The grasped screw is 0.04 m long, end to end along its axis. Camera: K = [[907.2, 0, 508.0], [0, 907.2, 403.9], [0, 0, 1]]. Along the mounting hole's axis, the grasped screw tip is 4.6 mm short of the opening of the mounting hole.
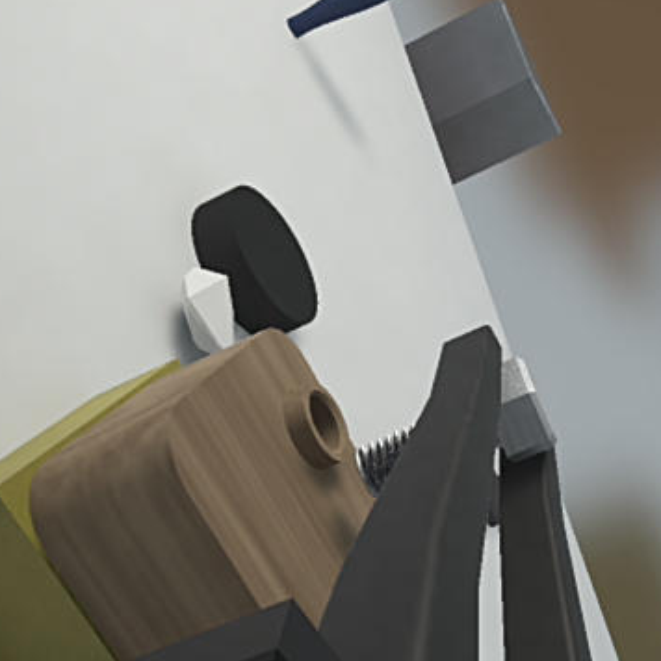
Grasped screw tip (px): x=365, y=473
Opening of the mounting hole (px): x=327, y=421
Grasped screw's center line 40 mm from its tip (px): x=539, y=400
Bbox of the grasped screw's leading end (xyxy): [353, 448, 377, 498]
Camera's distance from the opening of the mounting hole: 20.0 cm
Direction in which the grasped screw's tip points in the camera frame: [-0.92, 0.39, 0.07]
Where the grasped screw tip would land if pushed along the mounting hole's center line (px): x=346, y=481

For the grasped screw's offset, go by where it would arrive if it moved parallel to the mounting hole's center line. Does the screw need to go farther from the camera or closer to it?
Farther from the camera, by 3 mm.

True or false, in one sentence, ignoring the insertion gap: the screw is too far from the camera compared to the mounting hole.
False, it is not too far from the camera.

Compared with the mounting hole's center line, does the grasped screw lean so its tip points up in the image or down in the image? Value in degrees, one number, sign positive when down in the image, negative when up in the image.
0

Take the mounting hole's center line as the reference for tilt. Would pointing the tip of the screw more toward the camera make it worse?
Yes

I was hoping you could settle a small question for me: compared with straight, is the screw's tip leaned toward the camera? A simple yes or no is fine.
Yes

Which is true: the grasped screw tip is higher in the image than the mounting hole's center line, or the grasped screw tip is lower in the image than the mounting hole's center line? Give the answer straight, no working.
Lower
